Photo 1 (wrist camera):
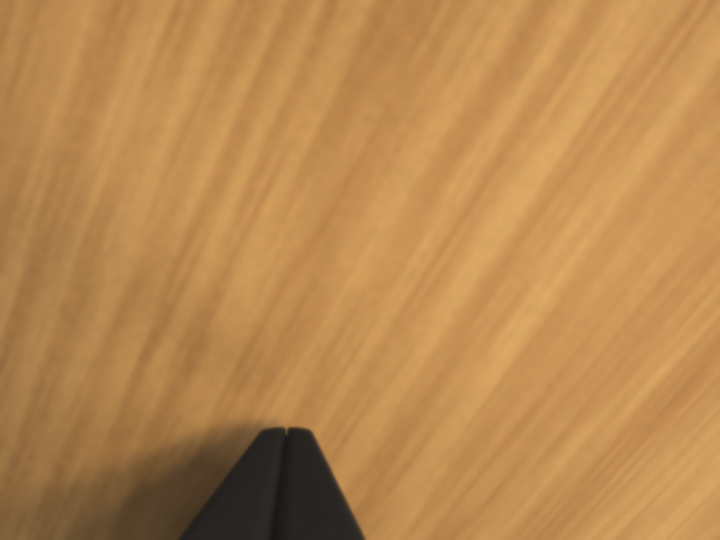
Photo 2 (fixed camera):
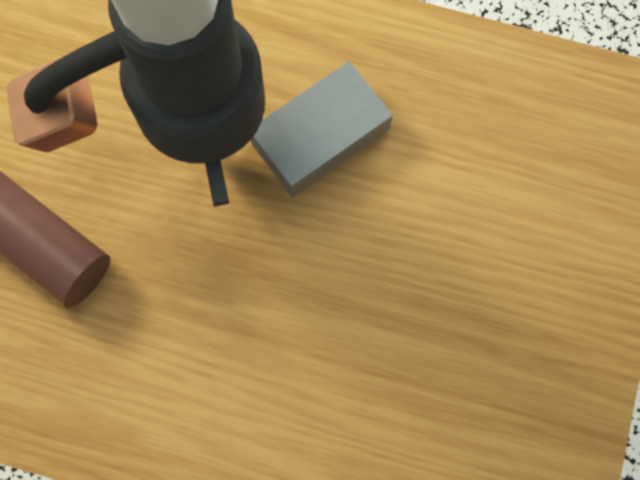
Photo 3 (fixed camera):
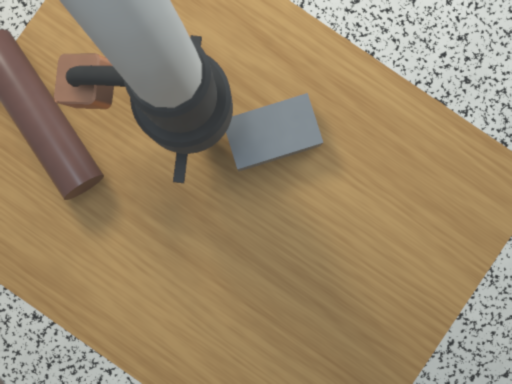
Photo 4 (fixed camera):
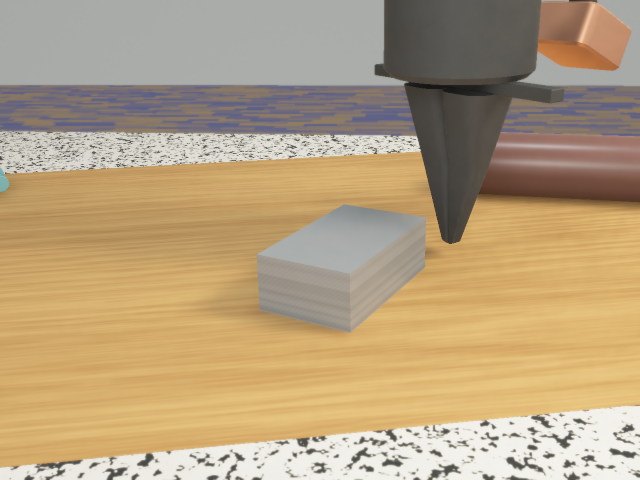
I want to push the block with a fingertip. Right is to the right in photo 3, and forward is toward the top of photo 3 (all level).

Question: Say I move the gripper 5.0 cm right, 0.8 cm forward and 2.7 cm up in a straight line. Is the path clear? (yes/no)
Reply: no
